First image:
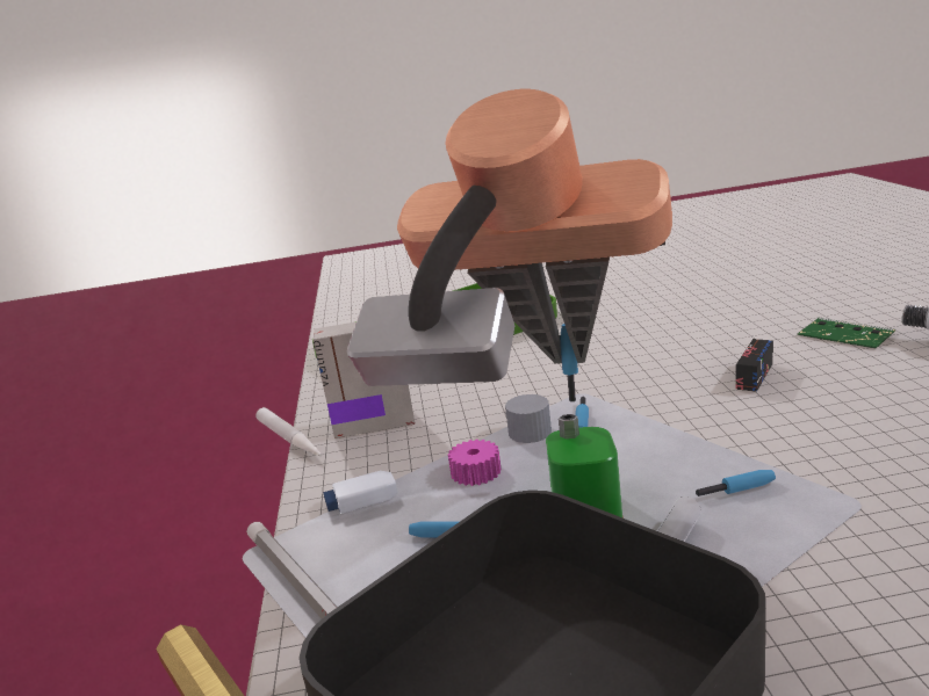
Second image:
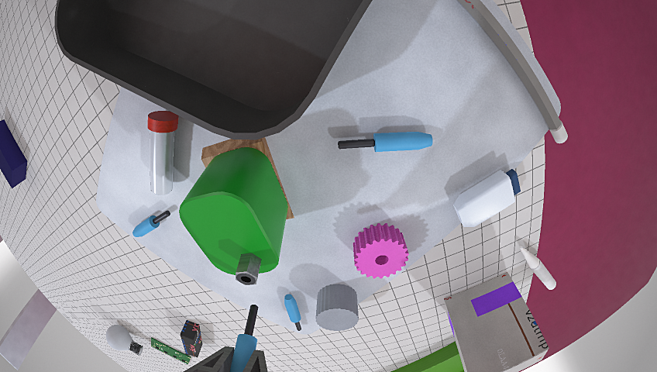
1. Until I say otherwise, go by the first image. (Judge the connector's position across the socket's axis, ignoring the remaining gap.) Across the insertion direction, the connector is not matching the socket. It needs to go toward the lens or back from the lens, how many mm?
Toward the lens, 19.5 mm.

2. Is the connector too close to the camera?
No.

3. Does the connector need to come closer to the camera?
Yes.

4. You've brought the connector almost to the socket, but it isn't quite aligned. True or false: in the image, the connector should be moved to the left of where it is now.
True

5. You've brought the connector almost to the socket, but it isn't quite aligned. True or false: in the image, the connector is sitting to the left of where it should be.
False

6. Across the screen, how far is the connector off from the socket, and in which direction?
3.5 mm to the right
